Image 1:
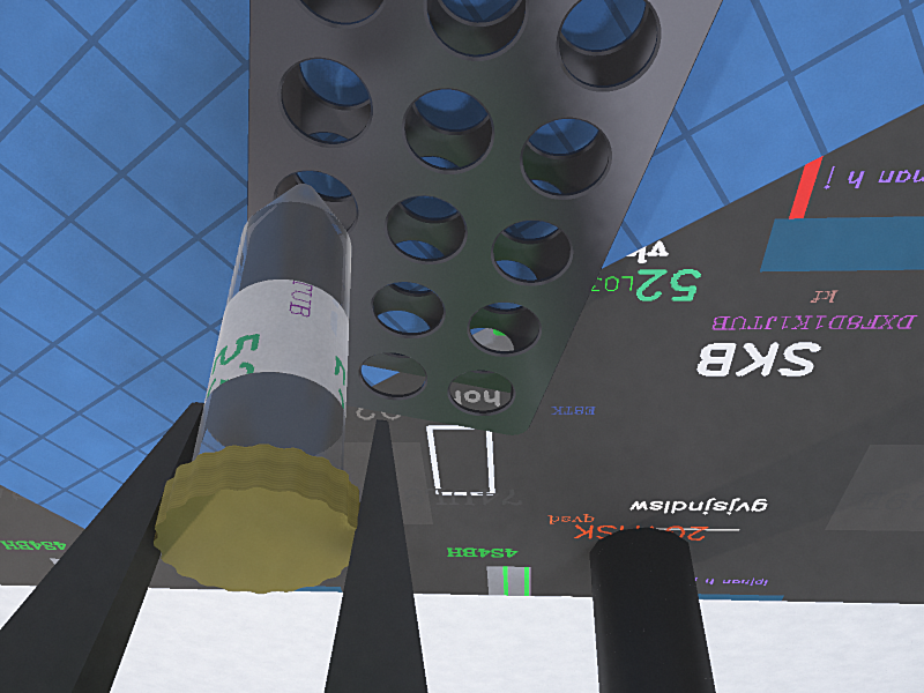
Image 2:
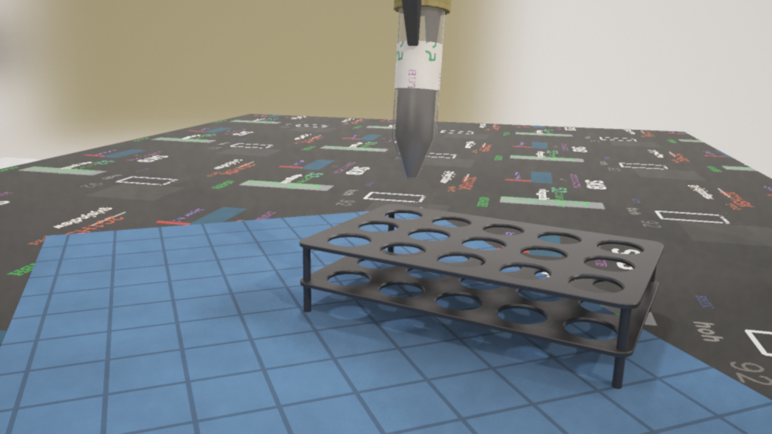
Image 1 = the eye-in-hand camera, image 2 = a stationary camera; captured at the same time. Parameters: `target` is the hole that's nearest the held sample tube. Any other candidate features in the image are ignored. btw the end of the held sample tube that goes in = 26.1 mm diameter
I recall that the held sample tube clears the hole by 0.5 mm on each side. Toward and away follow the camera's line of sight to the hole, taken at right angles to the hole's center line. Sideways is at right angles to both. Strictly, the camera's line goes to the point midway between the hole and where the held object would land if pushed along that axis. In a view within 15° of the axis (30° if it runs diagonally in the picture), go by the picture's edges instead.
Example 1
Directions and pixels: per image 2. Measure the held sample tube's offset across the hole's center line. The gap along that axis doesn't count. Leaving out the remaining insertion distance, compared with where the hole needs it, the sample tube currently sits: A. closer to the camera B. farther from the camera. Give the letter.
B
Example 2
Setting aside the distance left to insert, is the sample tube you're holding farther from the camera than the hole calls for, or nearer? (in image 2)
Farther
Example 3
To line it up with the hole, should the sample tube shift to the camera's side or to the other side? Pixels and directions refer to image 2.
the camera's side
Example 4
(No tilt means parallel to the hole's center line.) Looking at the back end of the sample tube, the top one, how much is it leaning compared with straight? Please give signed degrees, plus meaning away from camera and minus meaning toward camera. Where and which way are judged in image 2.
+8°
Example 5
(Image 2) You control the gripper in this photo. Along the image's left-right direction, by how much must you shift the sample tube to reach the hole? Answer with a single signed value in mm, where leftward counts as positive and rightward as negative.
+4.2 mm
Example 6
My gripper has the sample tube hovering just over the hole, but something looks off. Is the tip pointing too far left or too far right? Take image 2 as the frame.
Too far left.
